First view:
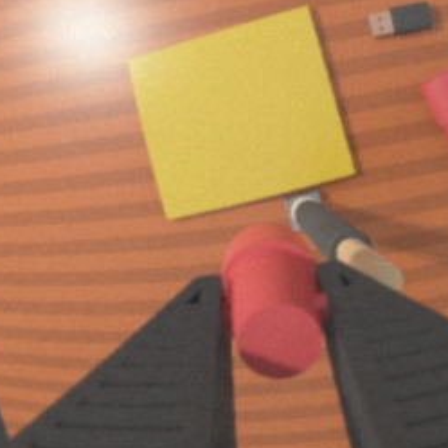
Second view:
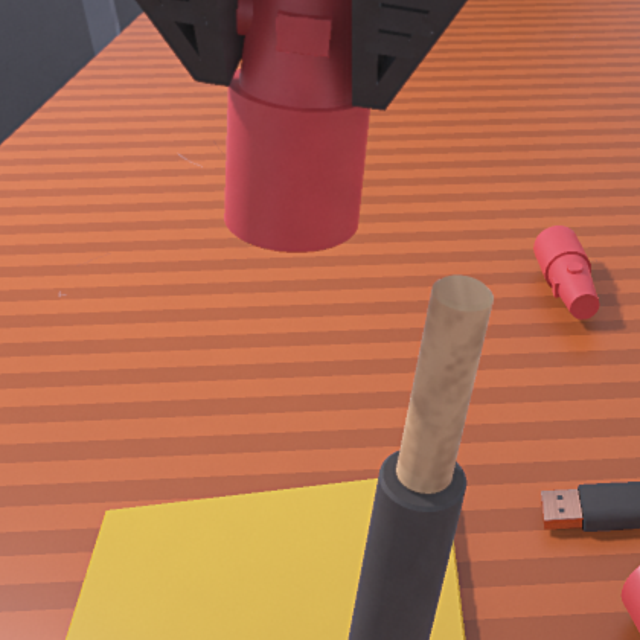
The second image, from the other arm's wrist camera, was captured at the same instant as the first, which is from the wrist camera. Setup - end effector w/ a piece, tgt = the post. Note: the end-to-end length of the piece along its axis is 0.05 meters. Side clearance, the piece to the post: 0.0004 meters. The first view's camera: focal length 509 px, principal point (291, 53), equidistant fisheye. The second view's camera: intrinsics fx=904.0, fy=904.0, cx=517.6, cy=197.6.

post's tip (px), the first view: (385, 282)
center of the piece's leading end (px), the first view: (268, 264)
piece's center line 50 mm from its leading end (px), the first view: (279, 342)
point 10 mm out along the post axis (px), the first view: (397, 292)
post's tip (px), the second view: (463, 289)
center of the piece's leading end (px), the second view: (292, 220)
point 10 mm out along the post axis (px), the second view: (475, 233)
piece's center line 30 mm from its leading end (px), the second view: (304, 40)
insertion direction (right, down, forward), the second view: [-0.21, 0.88, 0.43]
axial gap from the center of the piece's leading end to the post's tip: 1 mm
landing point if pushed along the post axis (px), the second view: (291, 226)
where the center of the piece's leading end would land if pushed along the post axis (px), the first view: (268, 263)

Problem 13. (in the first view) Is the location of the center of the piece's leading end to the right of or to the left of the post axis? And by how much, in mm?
left, 30 mm

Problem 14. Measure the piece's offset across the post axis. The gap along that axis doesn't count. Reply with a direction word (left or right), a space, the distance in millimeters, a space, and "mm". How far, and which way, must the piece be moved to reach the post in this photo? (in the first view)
right 30 mm

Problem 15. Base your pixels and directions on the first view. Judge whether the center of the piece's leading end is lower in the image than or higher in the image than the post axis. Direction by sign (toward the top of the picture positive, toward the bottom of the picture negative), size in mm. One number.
7

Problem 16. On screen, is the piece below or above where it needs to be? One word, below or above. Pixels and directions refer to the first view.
above

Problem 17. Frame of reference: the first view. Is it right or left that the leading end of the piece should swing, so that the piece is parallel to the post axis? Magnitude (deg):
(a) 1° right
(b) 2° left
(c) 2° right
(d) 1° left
b

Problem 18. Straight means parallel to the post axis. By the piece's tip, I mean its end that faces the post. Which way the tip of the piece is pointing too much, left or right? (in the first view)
It points too much to the right.

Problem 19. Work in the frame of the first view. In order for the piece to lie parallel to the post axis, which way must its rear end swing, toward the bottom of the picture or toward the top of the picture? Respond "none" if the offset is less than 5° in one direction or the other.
none

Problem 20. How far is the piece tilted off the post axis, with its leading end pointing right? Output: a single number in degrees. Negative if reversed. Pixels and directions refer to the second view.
2
